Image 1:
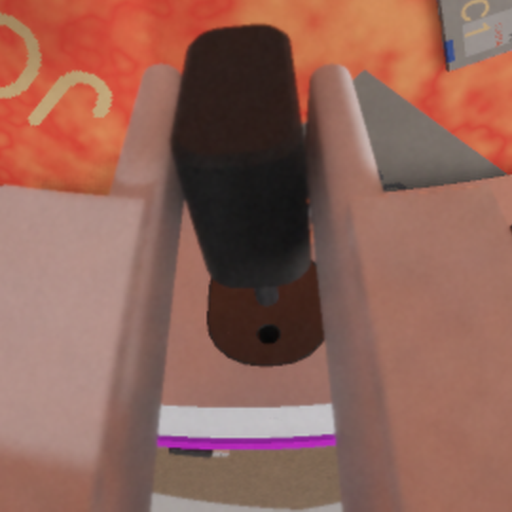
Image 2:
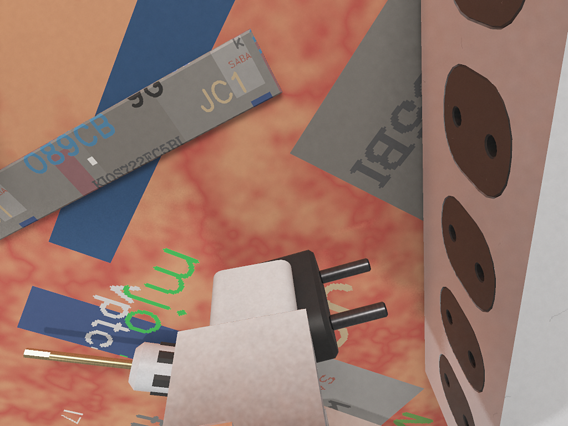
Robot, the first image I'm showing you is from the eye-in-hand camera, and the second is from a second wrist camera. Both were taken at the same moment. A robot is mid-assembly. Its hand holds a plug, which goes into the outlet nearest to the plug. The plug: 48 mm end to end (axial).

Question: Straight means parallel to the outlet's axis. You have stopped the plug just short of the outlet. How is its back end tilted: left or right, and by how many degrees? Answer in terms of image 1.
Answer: Left, 5°
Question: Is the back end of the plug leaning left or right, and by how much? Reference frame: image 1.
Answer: Left, 5°
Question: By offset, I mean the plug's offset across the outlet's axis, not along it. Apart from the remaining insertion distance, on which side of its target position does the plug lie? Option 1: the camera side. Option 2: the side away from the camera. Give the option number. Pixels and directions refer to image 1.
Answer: 1
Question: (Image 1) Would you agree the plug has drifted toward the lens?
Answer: Yes
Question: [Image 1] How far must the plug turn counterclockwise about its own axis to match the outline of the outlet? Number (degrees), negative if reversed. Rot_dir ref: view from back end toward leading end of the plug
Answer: 0
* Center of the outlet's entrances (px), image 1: (267, 302)
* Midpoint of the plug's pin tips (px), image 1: (266, 260)
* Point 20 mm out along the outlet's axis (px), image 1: (267, 260)
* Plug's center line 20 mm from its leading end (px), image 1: (256, 200)
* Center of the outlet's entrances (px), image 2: (465, 251)
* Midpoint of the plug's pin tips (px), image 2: (377, 285)
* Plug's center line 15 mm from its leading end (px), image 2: (328, 297)
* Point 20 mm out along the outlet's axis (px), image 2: (400, 264)
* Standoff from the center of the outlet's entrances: 28.8 mm
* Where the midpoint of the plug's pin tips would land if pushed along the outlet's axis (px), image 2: (473, 265)
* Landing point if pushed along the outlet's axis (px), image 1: (266, 322)
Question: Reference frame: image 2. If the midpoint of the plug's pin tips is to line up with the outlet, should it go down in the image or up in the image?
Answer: Up
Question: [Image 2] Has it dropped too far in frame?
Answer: Yes
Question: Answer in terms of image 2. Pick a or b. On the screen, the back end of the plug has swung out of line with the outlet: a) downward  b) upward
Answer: a
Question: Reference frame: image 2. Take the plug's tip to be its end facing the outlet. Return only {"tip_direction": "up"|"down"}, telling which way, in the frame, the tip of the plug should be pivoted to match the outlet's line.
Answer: {"tip_direction": "down"}
